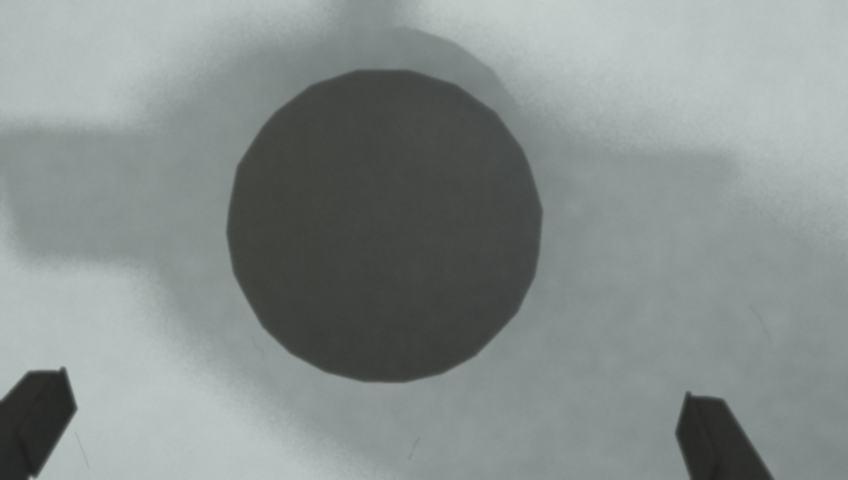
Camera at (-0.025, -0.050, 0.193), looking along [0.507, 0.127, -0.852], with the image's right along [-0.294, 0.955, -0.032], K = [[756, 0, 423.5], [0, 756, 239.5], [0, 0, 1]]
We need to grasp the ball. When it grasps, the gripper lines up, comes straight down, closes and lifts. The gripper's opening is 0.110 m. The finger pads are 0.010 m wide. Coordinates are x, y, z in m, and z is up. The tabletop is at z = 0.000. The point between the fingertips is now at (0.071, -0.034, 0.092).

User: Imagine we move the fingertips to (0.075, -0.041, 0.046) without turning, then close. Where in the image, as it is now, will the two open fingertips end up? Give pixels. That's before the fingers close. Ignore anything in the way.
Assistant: (121, 259) and (591, 276)

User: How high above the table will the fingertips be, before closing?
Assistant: 0.046 m

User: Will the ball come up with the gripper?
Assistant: Yes.
